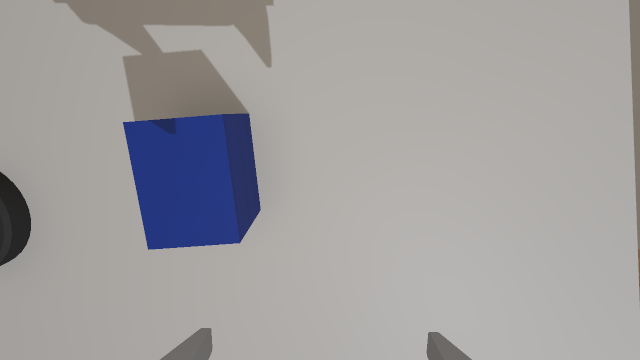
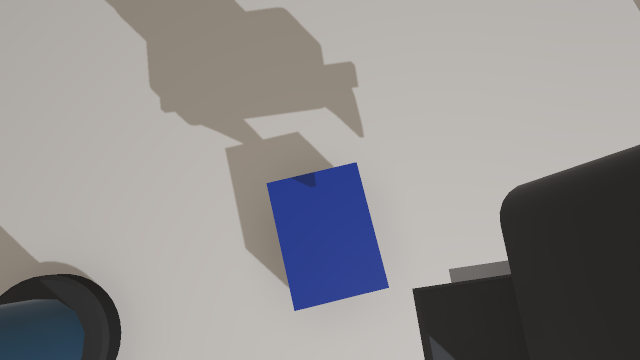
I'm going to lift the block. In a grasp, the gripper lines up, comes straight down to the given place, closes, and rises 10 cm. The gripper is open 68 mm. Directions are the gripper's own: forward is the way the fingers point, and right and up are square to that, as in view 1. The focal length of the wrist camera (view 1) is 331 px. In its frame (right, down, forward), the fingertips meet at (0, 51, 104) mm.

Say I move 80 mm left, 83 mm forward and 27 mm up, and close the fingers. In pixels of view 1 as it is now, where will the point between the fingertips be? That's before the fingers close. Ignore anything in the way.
(176, 191)

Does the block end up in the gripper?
No.
